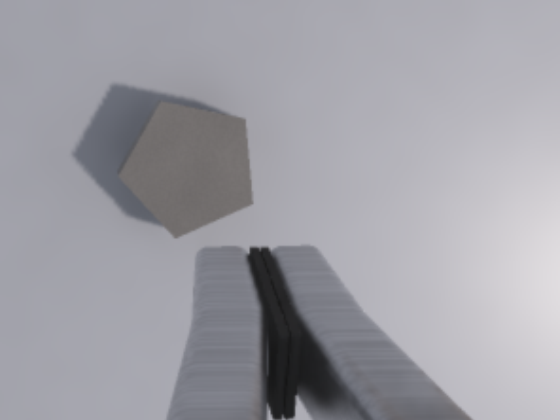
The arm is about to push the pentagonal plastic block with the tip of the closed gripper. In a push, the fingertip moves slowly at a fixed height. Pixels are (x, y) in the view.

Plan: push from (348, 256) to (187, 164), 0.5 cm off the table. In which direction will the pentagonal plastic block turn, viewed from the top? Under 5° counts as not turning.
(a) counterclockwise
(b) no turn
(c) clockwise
b
